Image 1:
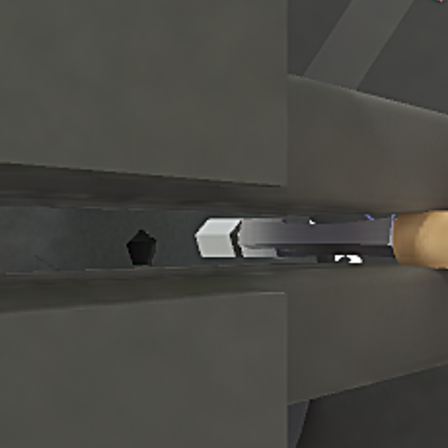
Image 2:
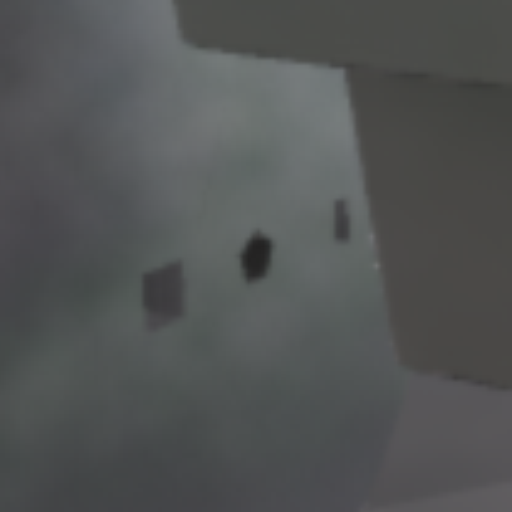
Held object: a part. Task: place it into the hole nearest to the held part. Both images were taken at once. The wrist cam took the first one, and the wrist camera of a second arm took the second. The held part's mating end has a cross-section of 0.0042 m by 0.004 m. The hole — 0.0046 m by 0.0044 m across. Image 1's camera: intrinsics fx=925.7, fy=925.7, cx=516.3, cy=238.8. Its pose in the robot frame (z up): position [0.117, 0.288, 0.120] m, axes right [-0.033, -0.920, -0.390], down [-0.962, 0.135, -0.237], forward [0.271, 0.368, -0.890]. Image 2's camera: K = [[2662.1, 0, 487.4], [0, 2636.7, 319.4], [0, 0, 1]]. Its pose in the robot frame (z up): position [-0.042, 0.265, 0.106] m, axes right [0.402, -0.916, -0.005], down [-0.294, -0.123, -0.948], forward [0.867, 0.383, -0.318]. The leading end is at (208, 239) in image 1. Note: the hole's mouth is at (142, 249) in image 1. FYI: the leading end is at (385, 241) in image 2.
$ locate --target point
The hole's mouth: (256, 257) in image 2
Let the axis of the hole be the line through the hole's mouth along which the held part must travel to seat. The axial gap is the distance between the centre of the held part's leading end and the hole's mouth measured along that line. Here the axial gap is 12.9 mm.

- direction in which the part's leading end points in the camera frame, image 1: [-0.92, 0.00, 0.40]
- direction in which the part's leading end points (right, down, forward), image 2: [-0.85, -0.16, 0.50]
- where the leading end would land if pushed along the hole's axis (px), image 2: (258, 218)
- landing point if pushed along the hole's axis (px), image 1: (121, 239)

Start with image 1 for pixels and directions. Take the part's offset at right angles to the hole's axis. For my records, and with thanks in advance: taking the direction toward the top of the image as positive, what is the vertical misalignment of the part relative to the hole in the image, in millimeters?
+1.2 mm

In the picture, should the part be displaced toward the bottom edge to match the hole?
Yes

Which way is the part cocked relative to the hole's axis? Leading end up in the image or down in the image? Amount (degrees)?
0.0°

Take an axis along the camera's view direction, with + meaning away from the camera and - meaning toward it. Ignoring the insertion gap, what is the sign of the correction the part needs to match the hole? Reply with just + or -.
+

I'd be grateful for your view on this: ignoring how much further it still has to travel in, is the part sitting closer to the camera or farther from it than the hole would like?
closer

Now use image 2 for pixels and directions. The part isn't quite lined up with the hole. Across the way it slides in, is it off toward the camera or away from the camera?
toward
